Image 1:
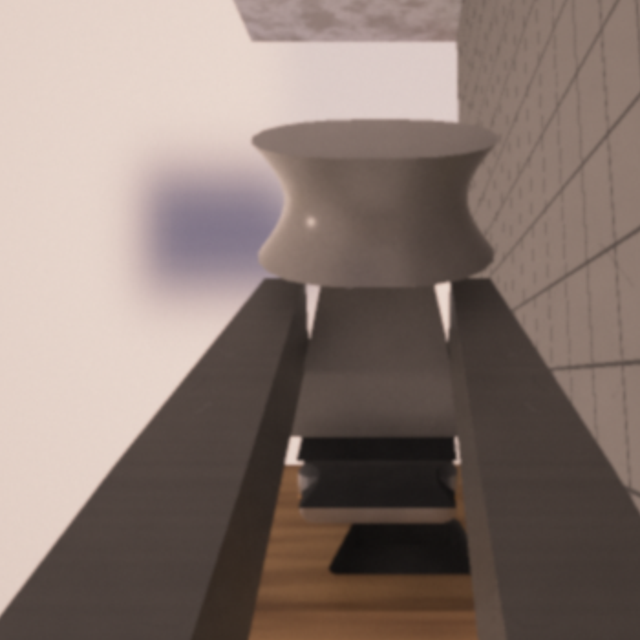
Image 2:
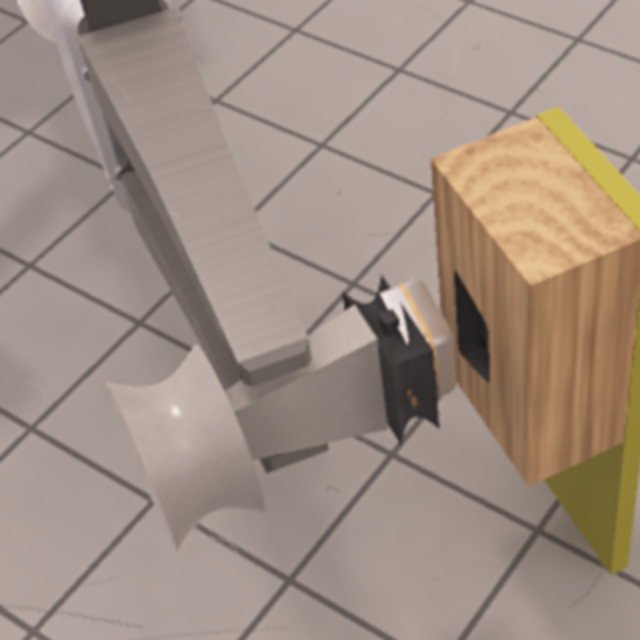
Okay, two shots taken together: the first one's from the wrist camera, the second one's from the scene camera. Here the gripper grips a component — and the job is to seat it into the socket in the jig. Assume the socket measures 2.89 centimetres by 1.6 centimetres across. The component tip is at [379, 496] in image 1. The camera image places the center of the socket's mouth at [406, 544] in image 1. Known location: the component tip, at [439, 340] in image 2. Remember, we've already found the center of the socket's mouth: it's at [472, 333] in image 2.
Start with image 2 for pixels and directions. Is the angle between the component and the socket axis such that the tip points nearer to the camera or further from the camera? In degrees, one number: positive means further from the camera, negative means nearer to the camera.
0
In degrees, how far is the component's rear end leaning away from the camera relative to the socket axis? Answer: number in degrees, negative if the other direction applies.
0
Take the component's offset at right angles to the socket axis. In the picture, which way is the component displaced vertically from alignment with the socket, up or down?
Up
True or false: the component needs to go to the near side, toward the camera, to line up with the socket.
False
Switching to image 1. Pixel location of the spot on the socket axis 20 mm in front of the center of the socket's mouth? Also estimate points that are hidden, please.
[406, 454]
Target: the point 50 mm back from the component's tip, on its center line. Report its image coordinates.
[376, 248]
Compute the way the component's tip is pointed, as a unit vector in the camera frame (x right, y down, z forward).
[0.00, 0.96, 0.29]
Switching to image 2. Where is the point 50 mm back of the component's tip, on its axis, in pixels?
[228, 430]
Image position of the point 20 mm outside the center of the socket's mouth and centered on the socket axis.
[393, 367]
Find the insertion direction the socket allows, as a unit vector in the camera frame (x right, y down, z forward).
[0.89, -0.38, 0.26]
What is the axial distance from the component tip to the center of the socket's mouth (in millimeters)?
9 mm
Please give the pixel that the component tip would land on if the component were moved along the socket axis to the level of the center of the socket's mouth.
[476, 324]
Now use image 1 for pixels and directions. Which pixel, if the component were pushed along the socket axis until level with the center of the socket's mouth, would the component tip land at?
[380, 536]
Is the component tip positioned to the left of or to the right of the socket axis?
left
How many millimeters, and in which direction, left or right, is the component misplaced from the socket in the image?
5 mm, left
